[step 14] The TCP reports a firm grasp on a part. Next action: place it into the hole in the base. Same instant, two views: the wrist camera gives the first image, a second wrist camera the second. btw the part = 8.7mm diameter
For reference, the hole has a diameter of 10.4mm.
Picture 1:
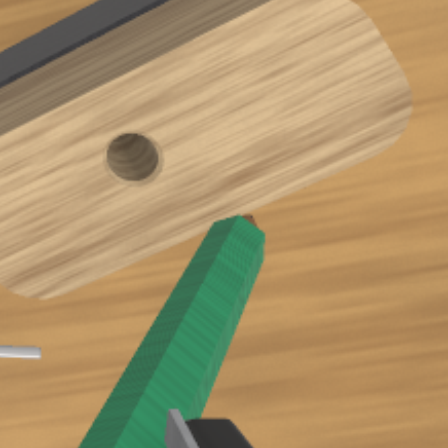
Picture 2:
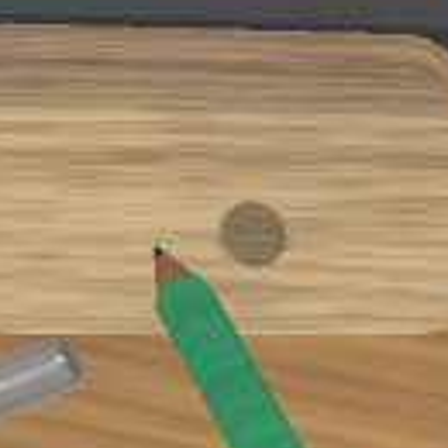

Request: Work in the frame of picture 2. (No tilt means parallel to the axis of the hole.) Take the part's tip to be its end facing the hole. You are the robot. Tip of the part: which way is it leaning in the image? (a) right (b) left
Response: b
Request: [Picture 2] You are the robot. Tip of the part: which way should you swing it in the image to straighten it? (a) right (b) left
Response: a
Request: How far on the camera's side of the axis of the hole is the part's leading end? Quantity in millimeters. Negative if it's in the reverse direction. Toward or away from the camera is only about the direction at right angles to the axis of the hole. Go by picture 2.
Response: 6.7
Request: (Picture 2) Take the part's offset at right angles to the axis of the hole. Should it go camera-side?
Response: No.
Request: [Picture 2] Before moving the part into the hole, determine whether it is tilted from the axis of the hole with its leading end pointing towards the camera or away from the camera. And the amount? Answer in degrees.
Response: towards, 10°
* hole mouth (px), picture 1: [132, 158]
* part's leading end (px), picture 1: [250, 217]
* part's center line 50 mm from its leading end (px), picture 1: [185, 347]
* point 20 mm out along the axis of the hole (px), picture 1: [151, 194]
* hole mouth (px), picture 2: [254, 239]
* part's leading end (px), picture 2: [156, 249]
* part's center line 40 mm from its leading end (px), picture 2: [258, 434]
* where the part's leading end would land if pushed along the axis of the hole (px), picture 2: [167, 183]
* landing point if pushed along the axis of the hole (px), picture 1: [212, 169]
